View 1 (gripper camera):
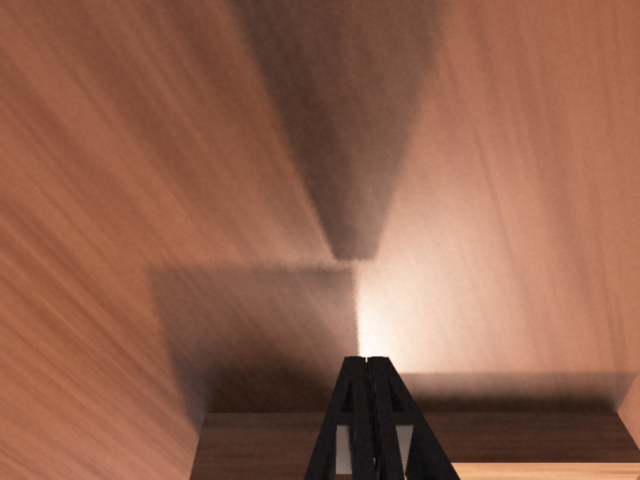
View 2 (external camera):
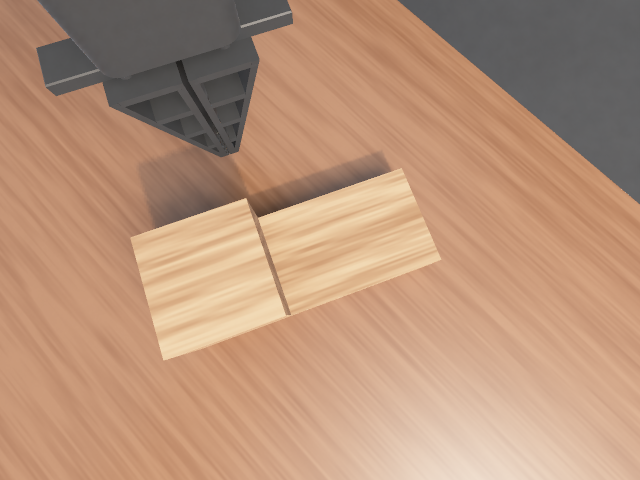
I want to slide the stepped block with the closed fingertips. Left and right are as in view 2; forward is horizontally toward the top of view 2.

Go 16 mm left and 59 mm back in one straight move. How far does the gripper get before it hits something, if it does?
About 43 mm
